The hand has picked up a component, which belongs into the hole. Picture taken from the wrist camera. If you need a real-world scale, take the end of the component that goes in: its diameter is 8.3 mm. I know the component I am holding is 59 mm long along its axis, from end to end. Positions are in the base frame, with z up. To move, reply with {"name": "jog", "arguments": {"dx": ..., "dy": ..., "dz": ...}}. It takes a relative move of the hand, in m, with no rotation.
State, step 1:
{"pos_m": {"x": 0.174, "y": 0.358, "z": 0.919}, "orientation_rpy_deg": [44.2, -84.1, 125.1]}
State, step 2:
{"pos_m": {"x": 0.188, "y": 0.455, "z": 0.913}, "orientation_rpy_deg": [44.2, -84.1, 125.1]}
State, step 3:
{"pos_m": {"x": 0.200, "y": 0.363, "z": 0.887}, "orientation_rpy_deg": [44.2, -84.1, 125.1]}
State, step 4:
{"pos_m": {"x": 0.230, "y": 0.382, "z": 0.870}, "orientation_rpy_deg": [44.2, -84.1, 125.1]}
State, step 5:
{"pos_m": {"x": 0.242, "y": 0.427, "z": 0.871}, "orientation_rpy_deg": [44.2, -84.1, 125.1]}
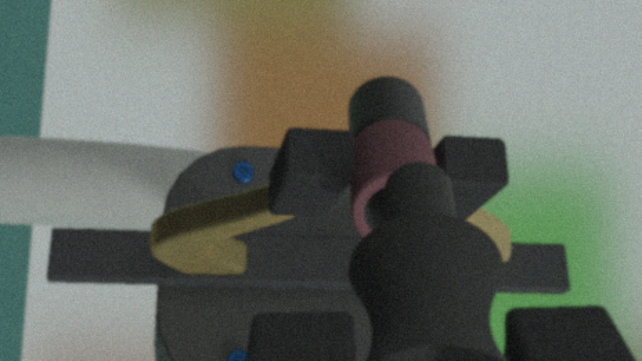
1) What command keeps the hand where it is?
{"name": "jog", "arguments": {"dx": 0.000, "dy": 0.000, "dz": 0.000}}
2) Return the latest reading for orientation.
[44.2, -84.1, 125.1]
